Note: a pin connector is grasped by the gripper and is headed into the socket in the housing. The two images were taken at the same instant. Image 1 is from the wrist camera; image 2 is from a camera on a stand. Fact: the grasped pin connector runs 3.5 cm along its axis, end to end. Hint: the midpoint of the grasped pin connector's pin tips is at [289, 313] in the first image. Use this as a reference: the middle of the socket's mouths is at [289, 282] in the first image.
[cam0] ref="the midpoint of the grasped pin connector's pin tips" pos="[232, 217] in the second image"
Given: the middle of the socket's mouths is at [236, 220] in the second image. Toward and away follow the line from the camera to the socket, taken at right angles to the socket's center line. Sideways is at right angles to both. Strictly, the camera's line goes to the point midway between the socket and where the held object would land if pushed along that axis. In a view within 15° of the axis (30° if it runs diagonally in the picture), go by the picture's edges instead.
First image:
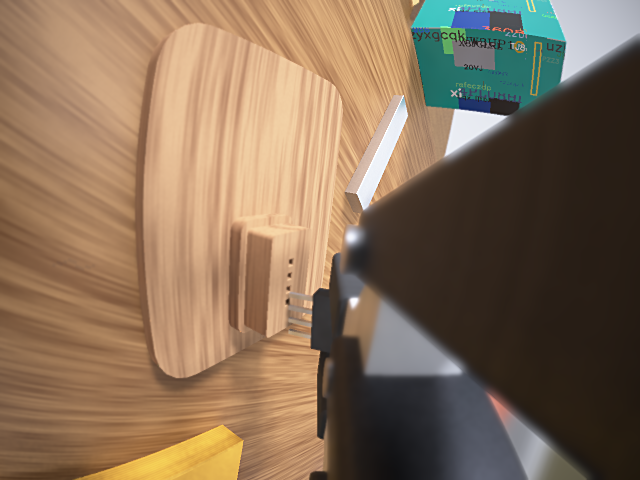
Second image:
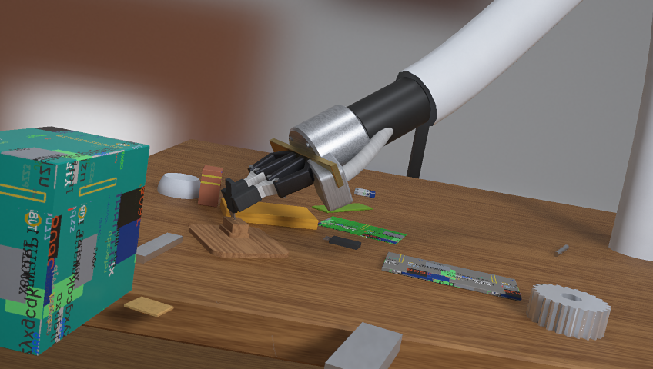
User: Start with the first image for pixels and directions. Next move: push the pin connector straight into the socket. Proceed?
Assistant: No. Tilt the pin connector's rear end 10 deg toward the bottom of the picture and 10 deg toward the viewer, pivoting on its tip. Move the pin connector 7.0 mm toward the top of the picture and 4.4 mm toward the viewer. Then slide it straight in.
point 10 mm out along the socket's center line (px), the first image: [324, 295]
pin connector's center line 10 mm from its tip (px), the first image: [327, 321]
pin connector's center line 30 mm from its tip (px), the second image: [230, 185]
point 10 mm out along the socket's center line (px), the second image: [237, 209]
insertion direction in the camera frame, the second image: [-0.17, 0.97, 0.17]
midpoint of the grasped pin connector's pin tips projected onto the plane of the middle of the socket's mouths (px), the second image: [232, 218]
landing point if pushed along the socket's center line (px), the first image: [287, 312]
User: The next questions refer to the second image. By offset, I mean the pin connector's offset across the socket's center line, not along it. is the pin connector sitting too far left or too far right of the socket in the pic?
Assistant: too far left
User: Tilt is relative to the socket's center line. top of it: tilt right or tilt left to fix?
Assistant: right
